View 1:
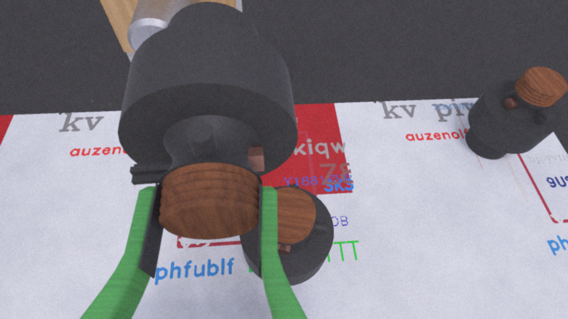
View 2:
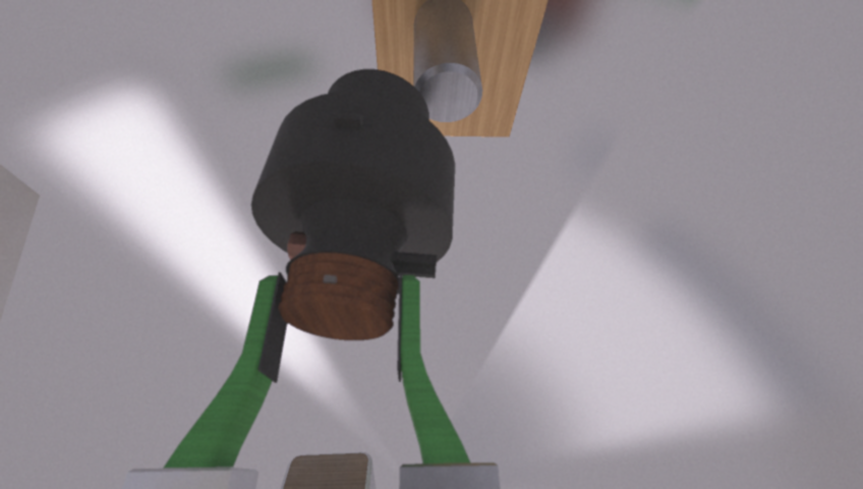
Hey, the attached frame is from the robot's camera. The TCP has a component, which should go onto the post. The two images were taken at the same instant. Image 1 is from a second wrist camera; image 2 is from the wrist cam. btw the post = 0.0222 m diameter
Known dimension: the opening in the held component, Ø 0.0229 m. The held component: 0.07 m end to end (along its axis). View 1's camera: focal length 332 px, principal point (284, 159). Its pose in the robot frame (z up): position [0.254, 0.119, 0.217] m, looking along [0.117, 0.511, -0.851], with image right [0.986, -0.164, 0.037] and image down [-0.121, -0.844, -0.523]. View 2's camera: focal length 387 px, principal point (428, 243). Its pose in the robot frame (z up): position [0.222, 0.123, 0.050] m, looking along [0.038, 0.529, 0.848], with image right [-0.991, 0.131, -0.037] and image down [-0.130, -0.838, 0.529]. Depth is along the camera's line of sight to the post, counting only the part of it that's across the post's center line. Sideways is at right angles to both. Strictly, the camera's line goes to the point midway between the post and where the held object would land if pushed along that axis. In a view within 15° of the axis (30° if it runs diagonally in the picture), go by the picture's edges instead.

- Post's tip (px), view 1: (157, 46)
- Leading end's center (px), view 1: (214, 43)
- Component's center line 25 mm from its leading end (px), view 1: (213, 93)
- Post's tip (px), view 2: (448, 98)
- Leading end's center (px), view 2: (378, 115)
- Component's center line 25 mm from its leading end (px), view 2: (366, 173)
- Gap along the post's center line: 3.2 mm
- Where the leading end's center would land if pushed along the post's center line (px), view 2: (378, 109)
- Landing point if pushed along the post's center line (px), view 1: (214, 37)

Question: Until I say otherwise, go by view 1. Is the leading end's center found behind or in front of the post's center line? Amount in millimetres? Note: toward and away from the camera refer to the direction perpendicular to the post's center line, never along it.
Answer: 12.3 mm in front

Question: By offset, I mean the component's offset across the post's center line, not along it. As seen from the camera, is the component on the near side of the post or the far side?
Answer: near

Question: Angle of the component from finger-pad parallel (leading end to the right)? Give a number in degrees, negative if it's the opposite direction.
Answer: -5
